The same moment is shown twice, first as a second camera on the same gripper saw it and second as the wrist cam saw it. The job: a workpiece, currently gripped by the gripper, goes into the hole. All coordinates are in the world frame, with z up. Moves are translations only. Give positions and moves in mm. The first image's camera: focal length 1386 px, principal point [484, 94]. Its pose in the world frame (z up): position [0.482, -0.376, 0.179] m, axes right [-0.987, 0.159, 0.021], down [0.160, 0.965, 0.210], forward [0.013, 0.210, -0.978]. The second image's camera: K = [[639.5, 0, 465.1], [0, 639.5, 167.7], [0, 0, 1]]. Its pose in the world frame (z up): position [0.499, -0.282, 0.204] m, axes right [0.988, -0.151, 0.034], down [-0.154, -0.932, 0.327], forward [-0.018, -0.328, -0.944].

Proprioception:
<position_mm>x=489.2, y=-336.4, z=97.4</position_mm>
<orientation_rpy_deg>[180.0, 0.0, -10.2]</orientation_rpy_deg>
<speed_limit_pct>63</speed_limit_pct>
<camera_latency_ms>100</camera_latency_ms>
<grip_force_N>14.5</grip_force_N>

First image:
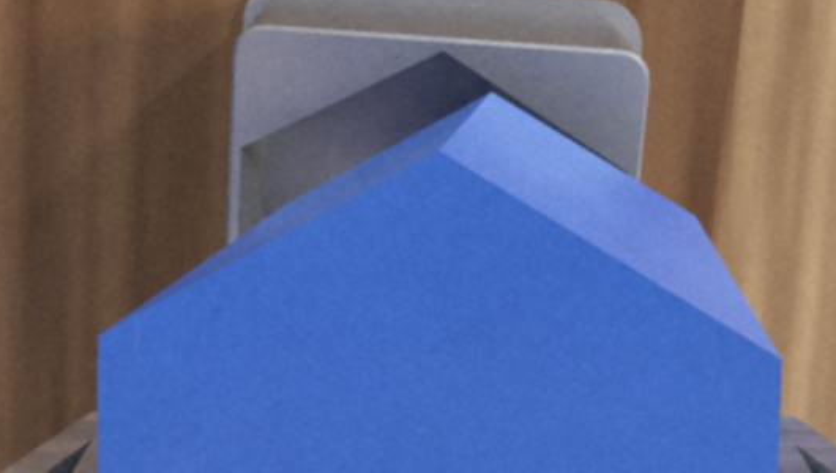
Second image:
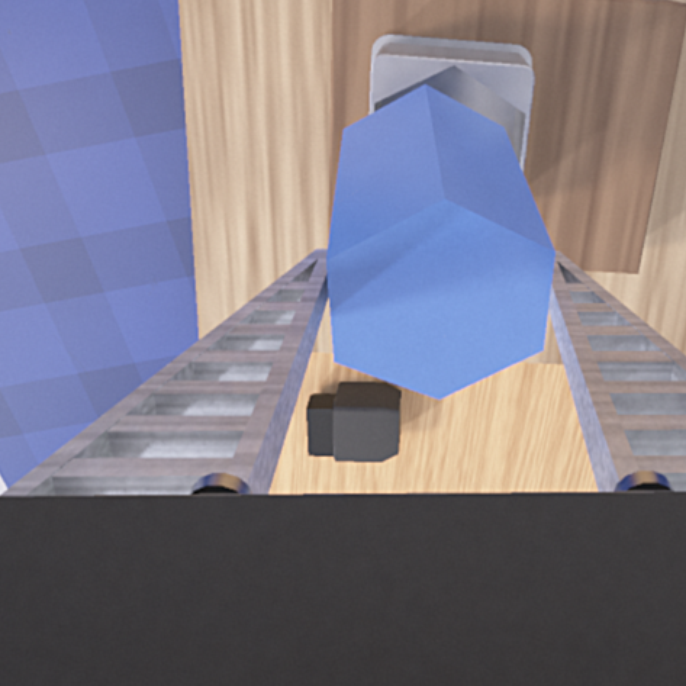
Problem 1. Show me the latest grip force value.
14.5 N
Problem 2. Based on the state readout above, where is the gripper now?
x=489.2, y=-336.4, z=97.4
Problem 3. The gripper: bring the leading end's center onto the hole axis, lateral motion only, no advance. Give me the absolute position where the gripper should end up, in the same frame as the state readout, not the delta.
x=494.5, y=-337.5, z=97.4
